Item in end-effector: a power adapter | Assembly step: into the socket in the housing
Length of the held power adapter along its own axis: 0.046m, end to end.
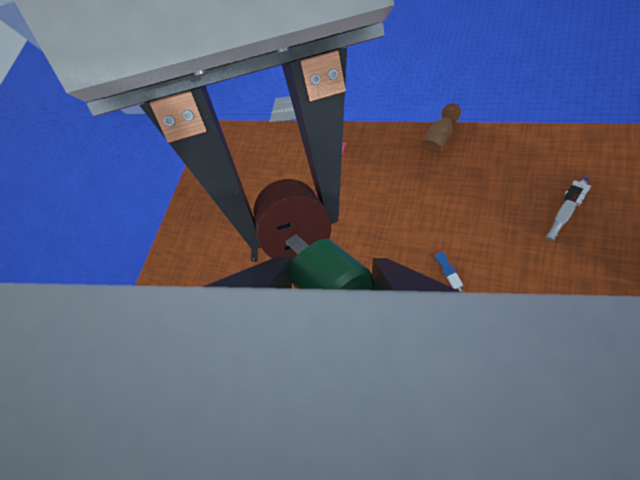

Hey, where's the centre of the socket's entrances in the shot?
(287, 237)
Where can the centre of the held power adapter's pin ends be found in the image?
(295, 247)
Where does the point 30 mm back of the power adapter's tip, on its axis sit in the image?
(329, 279)
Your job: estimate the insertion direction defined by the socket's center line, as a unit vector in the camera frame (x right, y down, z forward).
[-0.24, -0.47, 0.85]
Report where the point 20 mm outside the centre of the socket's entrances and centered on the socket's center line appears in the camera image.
(294, 257)
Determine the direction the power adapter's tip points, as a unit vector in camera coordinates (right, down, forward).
[-0.54, -0.45, 0.71]
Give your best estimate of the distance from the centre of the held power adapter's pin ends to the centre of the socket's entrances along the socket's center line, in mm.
11.3 mm
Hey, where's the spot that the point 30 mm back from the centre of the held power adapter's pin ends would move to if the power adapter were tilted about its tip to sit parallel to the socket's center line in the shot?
(307, 282)
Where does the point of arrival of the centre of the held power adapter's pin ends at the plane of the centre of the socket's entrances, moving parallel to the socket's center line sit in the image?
(291, 236)
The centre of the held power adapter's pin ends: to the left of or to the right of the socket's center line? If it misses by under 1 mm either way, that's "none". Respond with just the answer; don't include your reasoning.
Right
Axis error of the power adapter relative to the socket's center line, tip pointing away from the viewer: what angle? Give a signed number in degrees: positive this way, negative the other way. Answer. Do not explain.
-7.7
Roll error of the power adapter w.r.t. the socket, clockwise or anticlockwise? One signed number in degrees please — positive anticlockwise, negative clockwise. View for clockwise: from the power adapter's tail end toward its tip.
7.1
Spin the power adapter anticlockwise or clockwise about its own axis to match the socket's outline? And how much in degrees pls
Clockwise, 7.1°
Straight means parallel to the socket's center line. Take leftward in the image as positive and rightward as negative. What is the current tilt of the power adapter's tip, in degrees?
17.9°
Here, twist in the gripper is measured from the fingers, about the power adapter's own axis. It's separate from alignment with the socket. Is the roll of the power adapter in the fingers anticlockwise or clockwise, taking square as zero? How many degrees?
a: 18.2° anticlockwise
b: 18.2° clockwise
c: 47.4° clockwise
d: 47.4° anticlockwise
a
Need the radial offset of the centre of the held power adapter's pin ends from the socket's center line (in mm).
1.9 mm
